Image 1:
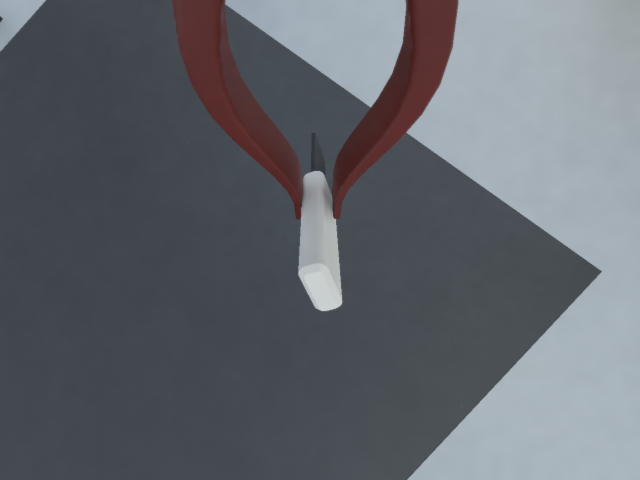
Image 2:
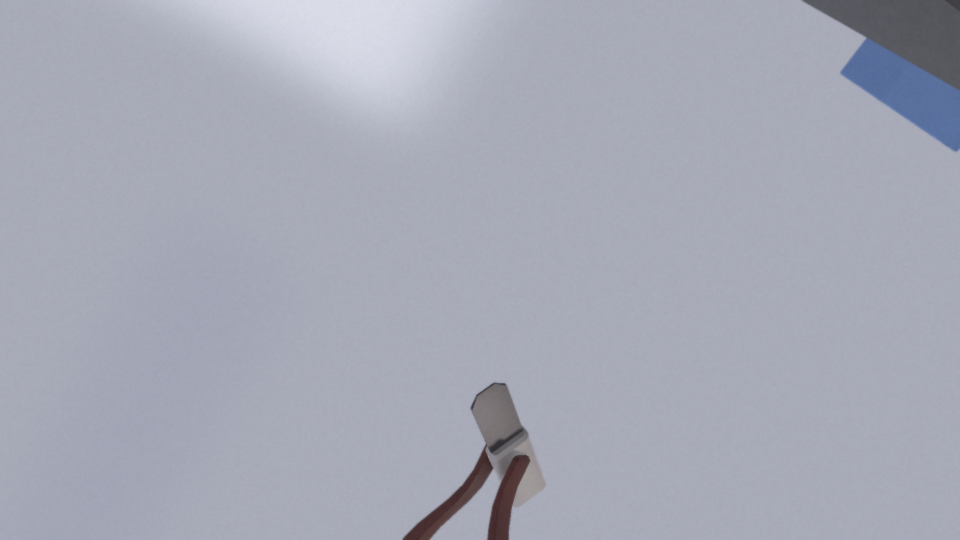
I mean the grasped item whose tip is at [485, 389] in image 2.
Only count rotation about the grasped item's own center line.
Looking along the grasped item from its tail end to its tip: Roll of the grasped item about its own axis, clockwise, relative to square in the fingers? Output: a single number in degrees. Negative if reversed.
-18.0

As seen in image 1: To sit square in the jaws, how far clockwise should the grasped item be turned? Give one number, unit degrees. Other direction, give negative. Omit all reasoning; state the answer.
18.0

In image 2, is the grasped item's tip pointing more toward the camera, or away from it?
Toward

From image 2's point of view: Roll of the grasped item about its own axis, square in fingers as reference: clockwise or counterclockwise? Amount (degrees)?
Clockwise, 18.0°

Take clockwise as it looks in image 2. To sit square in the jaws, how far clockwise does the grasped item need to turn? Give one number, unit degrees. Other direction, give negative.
-18.0
